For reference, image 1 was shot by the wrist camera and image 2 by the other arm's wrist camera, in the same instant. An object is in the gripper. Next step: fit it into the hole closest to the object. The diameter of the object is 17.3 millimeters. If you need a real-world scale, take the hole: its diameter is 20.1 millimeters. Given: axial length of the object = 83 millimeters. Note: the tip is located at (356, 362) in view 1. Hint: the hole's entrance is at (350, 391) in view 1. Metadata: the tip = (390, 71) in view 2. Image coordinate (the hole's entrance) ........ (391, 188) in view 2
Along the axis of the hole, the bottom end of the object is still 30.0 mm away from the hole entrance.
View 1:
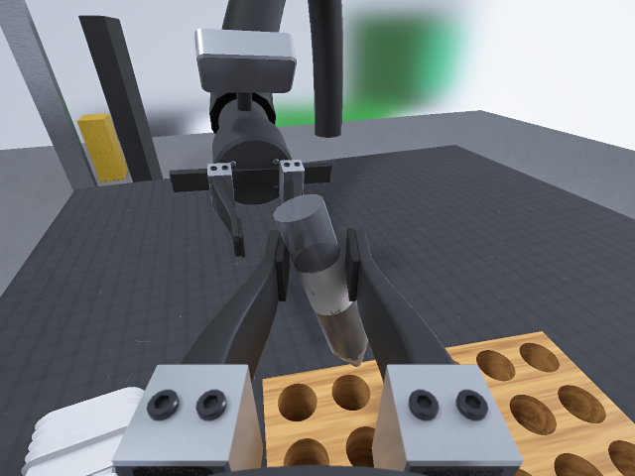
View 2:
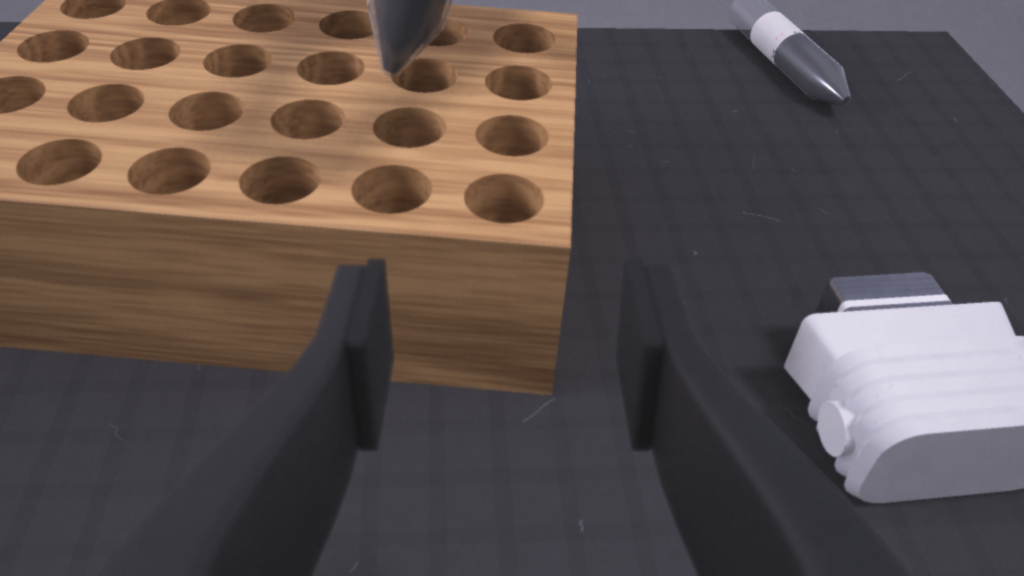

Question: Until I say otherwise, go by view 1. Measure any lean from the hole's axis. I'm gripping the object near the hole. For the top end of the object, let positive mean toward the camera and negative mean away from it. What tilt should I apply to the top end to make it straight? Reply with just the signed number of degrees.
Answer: -3

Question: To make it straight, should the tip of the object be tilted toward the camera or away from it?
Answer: The tip should be tilted 3° toward the camera.

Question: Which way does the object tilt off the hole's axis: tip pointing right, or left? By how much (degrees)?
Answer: Right, 17 degrees

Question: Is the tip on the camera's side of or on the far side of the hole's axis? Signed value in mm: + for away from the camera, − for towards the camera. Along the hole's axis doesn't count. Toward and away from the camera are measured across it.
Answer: -4.4
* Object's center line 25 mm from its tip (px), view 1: (343, 326)
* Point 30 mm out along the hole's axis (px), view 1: (354, 354)
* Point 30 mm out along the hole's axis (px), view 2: (385, 81)
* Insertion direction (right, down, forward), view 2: [-0.04, 0.73, 0.69]
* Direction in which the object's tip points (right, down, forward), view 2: [-0.32, 0.63, 0.70]
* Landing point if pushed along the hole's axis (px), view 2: (396, 177)
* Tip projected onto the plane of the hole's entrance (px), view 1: (353, 400)

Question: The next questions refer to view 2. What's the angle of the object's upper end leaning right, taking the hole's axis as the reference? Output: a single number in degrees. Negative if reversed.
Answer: +16
